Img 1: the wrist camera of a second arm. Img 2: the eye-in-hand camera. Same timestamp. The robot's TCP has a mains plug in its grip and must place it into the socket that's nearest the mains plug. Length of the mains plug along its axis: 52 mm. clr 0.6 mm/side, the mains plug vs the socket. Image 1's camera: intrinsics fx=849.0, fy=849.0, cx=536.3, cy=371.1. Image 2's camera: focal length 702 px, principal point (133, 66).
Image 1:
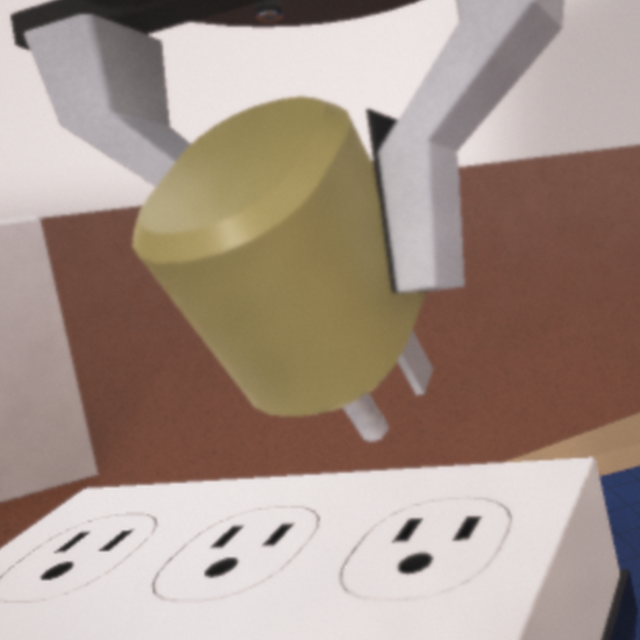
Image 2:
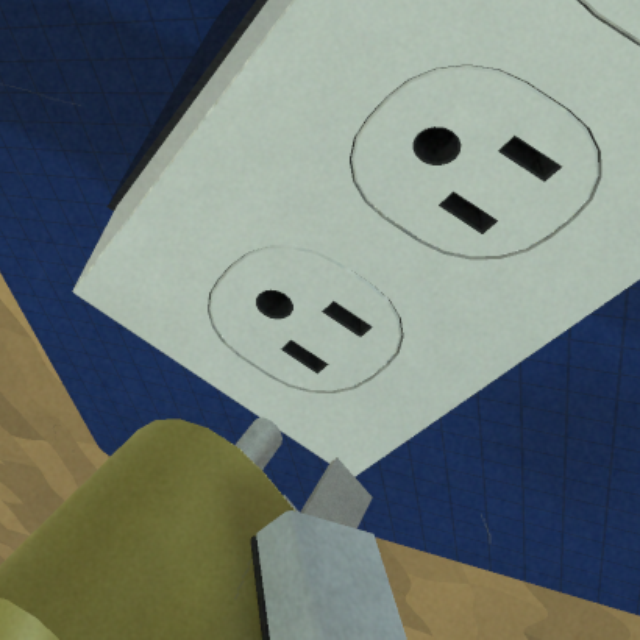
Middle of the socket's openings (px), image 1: (427, 544)
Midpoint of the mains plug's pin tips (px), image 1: (386, 406)
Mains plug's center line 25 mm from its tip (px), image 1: (322, 302)
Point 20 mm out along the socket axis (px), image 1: (398, 450)
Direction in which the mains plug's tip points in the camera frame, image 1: [0.28, 0.68, 0.67]
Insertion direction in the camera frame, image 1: [0.21, 0.91, 0.35]
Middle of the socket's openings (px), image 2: (301, 322)
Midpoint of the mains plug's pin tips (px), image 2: (298, 465)
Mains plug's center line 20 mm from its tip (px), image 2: (231, 565)
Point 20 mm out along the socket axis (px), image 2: (291, 415)
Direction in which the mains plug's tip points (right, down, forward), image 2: [0.59, -0.17, 0.79]
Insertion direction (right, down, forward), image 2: [0.28, -0.41, 0.87]
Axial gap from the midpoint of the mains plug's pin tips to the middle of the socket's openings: 28.1 mm
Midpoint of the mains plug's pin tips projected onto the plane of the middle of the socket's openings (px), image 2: (310, 324)
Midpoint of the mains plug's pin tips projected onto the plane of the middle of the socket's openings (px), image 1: (426, 540)

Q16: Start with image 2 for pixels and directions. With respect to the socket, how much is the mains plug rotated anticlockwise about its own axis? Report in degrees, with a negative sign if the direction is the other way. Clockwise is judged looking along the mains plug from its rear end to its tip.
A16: 0

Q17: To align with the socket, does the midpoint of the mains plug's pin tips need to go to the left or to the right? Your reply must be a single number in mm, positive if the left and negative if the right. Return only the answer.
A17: 1.6

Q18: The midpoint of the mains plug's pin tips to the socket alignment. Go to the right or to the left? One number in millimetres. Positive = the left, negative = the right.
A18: 1.6

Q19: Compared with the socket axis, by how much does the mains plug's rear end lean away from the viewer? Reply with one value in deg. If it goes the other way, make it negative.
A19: -12

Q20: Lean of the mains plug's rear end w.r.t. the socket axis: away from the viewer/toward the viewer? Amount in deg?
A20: 12 degrees toward

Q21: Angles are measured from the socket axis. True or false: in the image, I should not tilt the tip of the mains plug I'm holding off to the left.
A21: False
